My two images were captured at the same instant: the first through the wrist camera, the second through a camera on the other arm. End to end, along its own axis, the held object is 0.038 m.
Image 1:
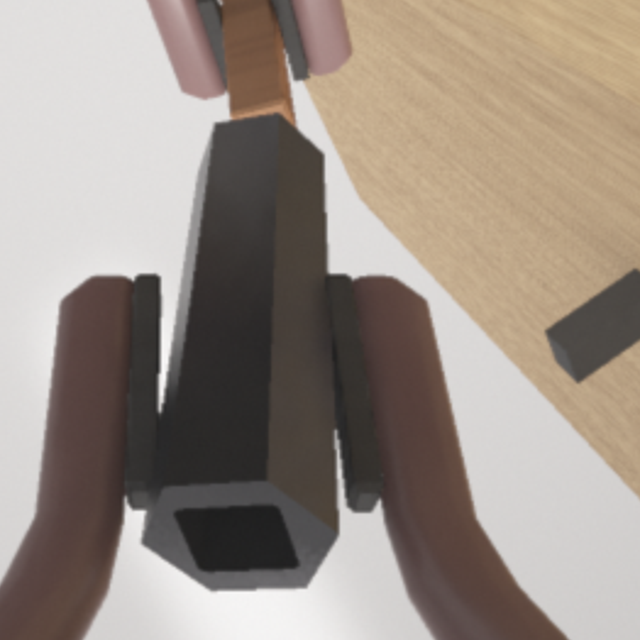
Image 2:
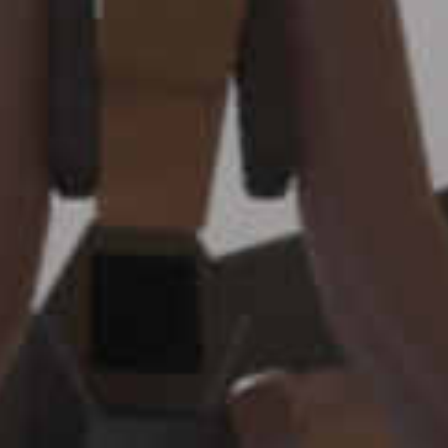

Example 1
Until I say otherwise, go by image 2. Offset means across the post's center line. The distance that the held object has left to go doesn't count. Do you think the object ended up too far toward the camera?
Yes
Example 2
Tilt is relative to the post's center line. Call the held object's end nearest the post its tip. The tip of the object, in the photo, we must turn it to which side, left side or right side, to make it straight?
left
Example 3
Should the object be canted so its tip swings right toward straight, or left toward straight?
Left
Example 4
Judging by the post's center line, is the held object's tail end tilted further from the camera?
no
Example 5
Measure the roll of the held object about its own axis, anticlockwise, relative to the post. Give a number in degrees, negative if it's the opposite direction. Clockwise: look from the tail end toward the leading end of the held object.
-4
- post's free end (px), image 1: (264, 127)
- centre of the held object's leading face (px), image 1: (259, 160)
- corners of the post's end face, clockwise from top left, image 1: (233, 117), (281, 104), (295, 138), (248, 150)
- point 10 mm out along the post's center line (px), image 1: (273, 197)
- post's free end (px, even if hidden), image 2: (151, 170)
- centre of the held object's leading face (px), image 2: (144, 311)
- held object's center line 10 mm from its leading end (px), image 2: (128, 394)
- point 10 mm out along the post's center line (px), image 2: (146, 234)
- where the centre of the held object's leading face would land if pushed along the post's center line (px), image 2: (150, 258)
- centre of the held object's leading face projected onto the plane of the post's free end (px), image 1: (253, 99)
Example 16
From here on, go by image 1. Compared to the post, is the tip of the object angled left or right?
Right.
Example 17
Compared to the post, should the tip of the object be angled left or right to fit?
Left.
